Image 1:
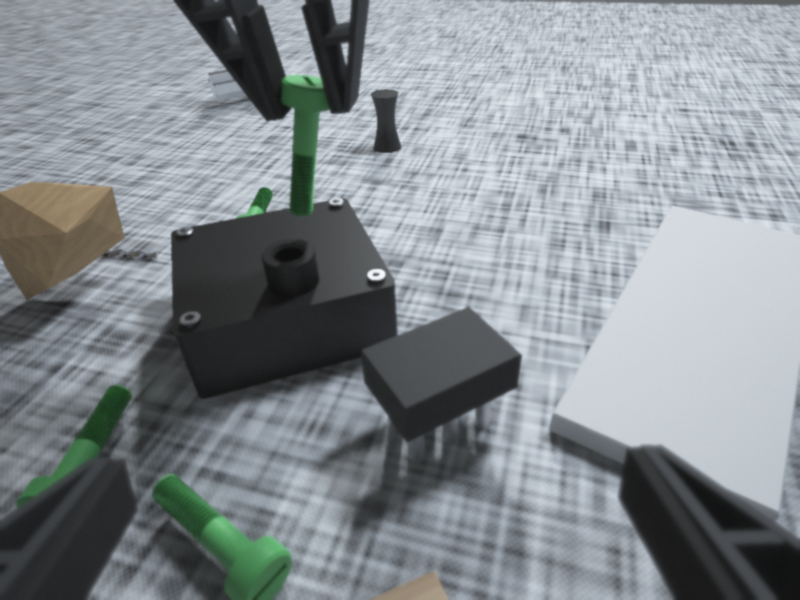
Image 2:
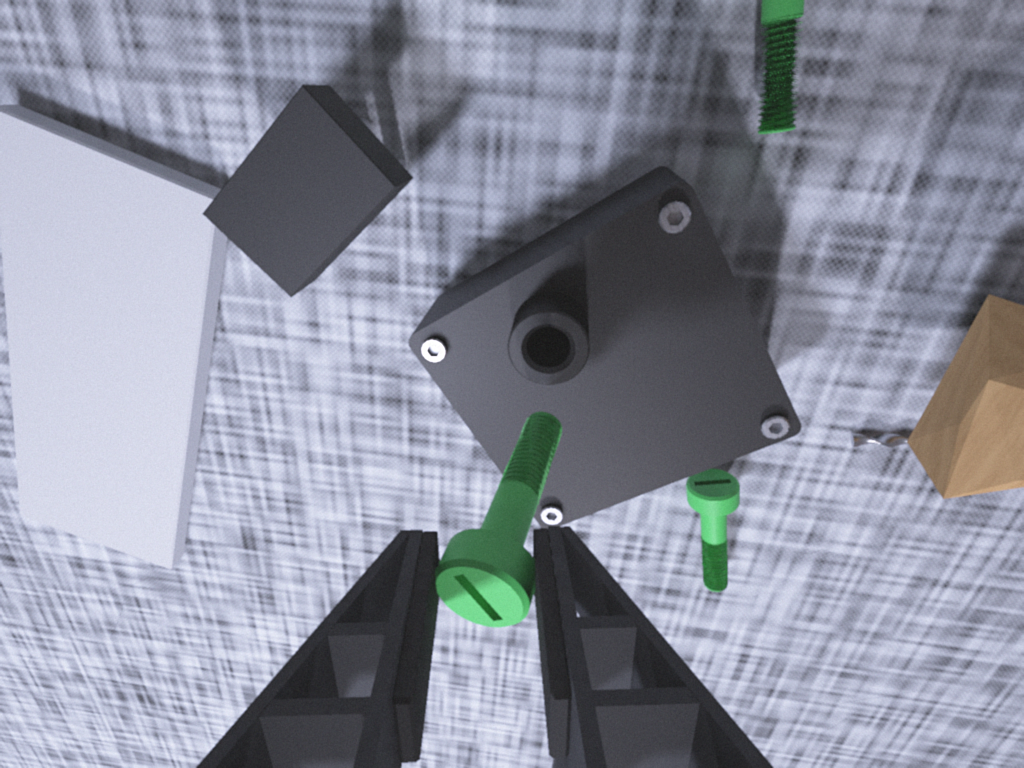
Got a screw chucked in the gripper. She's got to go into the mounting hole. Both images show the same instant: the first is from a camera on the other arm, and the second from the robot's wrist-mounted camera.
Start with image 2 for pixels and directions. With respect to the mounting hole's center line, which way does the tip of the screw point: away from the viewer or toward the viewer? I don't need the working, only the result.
toward

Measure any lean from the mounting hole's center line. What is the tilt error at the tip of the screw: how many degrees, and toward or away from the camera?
7° toward the camera

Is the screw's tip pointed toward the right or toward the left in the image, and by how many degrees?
Toward the right, 10°

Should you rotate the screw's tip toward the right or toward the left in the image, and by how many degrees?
Toward the left, 10°

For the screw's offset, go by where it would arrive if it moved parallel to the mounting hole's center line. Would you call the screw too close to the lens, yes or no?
No

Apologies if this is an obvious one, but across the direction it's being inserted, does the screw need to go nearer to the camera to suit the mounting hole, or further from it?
nearer
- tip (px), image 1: (300, 211)
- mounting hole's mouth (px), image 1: (288, 252)
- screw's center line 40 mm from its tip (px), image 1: (308, 88)
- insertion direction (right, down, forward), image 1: [0.04, 0.78, 0.62]
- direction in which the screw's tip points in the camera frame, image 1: [-0.16, 0.81, 0.56]
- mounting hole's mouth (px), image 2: (548, 349)
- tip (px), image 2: (544, 425)
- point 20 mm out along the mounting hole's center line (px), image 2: (543, 396)
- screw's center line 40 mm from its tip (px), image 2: (483, 586)
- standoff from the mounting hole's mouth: 7.0 mm
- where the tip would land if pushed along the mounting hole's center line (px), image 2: (546, 408)
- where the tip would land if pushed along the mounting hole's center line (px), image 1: (303, 229)
